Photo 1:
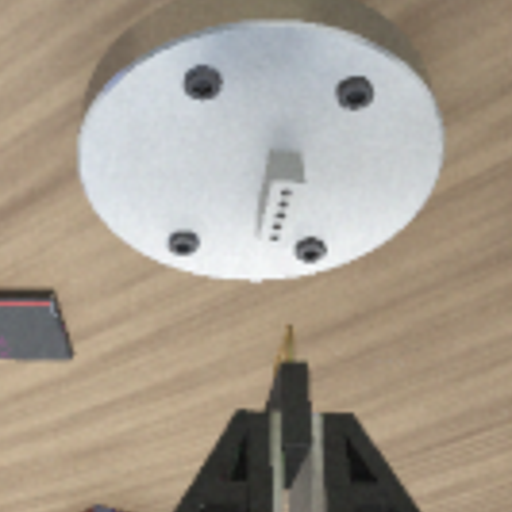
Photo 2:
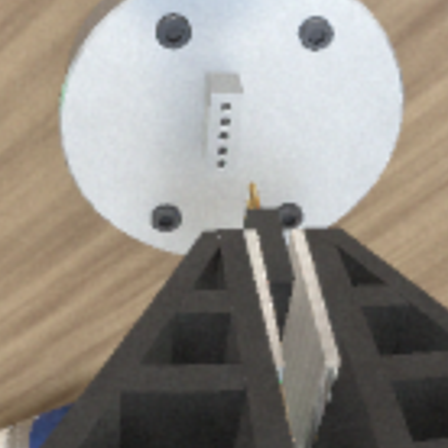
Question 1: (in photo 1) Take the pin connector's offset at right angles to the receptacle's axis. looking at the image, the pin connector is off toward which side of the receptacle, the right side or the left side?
the left side

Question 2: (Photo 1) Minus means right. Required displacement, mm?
-1 mm

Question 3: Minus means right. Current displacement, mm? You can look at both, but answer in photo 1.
1 mm

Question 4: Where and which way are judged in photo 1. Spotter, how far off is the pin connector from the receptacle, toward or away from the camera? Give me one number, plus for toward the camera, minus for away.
-2 mm

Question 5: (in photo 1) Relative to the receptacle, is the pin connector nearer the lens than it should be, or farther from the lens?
Farther
